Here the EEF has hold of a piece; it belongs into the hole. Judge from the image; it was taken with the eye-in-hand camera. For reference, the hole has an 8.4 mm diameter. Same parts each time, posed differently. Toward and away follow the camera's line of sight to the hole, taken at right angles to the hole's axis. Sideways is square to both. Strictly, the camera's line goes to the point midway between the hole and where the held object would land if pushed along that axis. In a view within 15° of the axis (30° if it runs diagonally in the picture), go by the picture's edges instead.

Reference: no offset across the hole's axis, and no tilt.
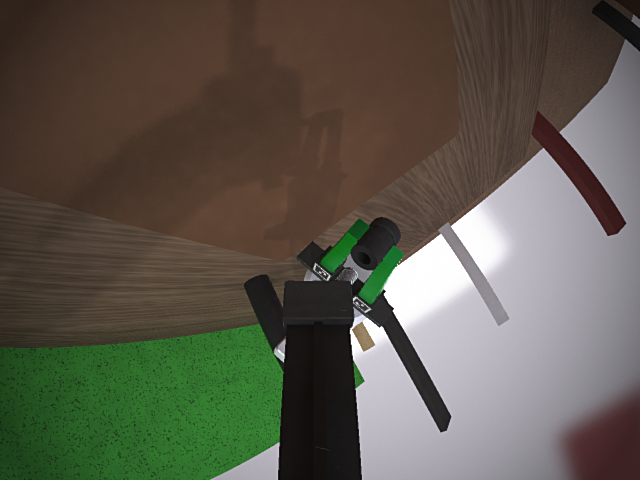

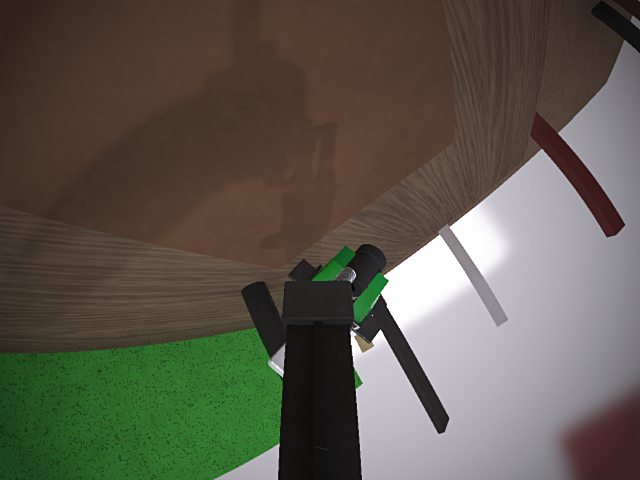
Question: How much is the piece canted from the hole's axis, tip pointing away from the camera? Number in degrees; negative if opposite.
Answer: 2

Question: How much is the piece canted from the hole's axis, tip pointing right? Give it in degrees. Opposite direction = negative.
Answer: -2

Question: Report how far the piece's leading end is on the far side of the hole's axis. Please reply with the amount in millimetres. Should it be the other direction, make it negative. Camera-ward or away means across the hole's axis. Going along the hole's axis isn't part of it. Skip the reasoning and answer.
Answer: -12
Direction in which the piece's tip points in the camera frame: [0.57, -0.56, 0.59]

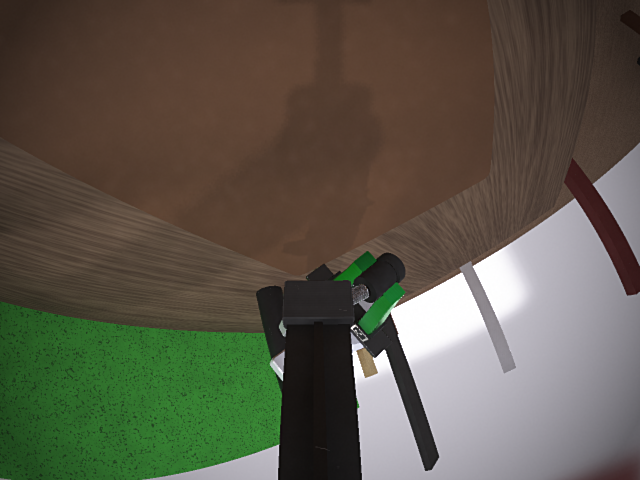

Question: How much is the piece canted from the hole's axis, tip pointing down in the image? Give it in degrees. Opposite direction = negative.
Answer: 11

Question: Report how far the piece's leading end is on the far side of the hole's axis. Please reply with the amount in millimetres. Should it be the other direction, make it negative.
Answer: -8
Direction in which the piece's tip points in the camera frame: [0.84, -0.26, 0.49]

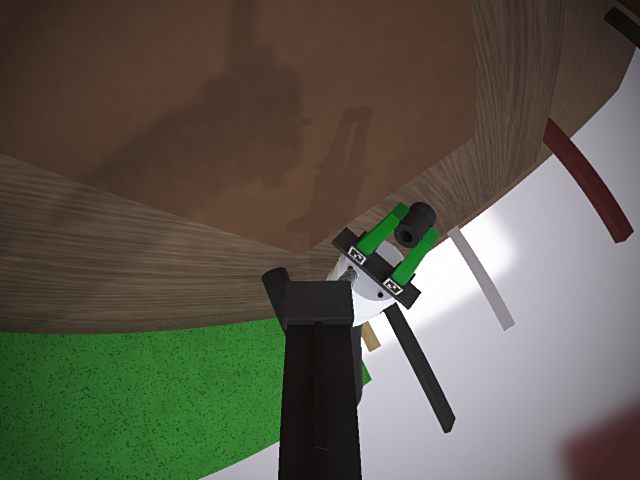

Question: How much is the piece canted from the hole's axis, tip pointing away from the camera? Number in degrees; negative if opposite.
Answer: 0

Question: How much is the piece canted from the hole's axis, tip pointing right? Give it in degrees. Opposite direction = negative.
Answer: 0

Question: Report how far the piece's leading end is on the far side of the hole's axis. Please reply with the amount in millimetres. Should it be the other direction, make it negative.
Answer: 3
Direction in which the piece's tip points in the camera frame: [0.64, -0.54, 0.55]

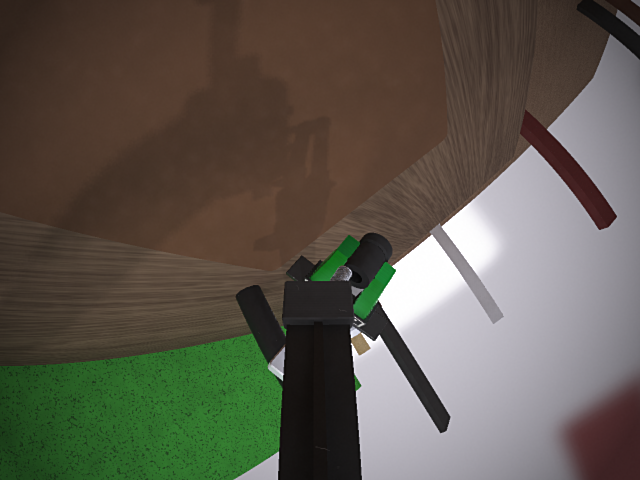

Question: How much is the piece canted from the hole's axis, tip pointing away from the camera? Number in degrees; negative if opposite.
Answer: 3

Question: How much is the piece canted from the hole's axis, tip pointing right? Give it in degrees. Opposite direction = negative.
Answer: -4
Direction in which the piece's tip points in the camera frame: [0.50, -0.59, 0.64]
